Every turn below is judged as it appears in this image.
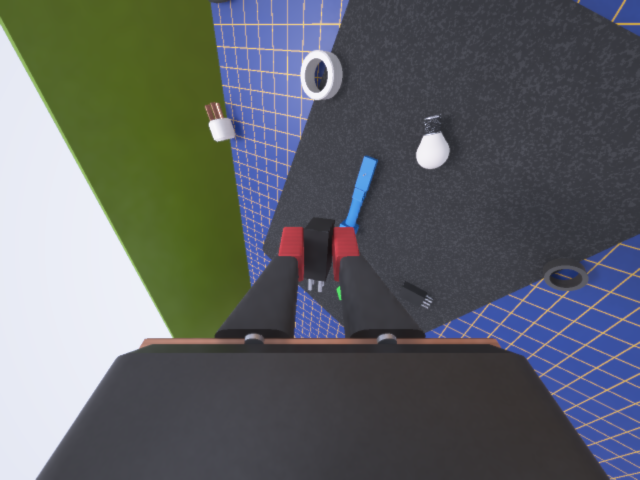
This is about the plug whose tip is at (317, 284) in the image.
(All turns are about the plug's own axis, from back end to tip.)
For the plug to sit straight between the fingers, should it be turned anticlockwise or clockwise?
anticlockwise
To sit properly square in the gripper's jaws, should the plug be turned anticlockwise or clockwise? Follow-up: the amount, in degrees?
anticlockwise, 14 deg
